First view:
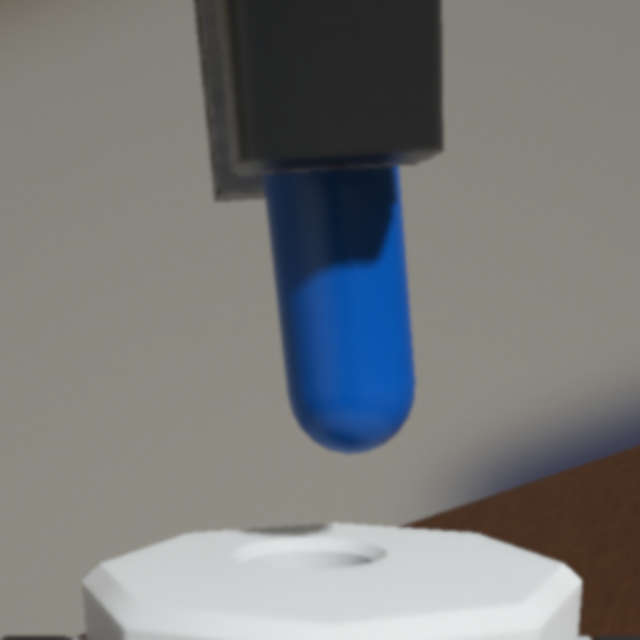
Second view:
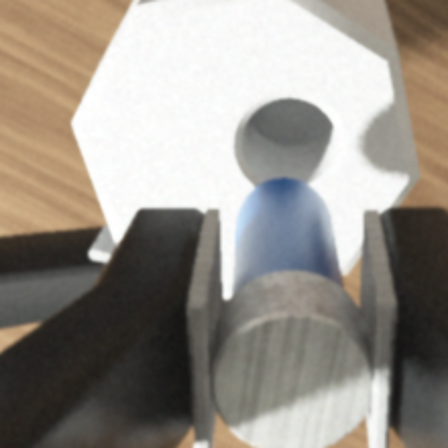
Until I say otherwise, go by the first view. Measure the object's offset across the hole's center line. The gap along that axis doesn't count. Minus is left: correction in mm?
-5.6 mm
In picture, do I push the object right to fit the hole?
No
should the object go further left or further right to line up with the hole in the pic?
further left
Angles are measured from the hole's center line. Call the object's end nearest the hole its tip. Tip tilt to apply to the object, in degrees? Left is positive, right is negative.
+6.0°
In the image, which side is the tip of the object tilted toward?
Right
